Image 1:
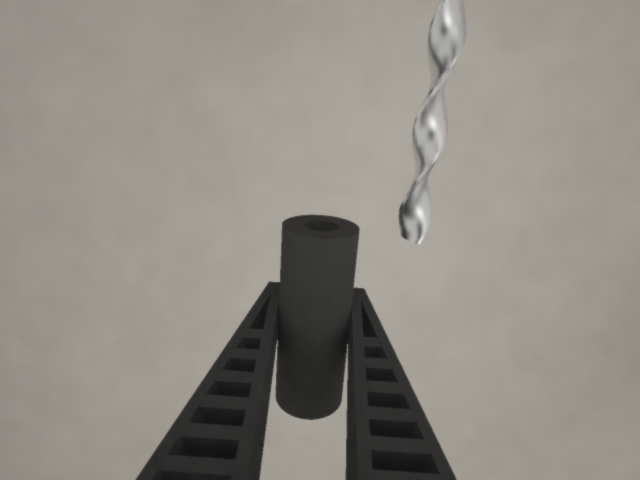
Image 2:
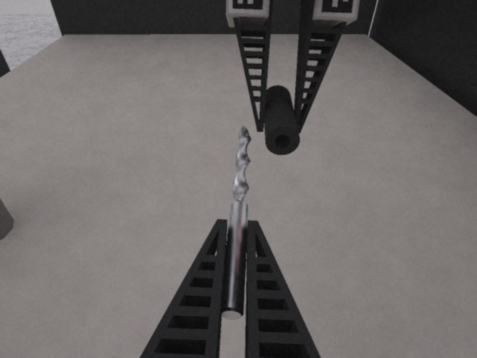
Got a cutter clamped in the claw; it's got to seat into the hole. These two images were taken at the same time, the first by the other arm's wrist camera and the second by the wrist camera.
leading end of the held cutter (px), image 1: (410, 238)
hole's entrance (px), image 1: (320, 225)
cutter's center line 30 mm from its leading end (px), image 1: (442, 60)
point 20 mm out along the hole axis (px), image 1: (328, 118)
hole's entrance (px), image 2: (282, 141)
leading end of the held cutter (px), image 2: (245, 131)
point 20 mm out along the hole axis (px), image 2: (286, 171)
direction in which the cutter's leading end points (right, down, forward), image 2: [0.06, -0.67, 0.74]
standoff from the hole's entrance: 0.2 mm
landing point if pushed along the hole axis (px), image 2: (245, 131)
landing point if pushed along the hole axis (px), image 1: (410, 239)

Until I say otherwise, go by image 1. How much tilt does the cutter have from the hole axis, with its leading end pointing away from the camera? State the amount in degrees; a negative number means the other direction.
-1

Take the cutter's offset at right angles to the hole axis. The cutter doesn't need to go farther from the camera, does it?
Yes, it does.

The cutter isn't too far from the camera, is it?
No, it isn't.

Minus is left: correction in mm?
-16.9 mm

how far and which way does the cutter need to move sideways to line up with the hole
16.9 mm left

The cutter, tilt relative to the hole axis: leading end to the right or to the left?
left

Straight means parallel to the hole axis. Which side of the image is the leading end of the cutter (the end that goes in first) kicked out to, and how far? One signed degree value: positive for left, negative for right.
2°
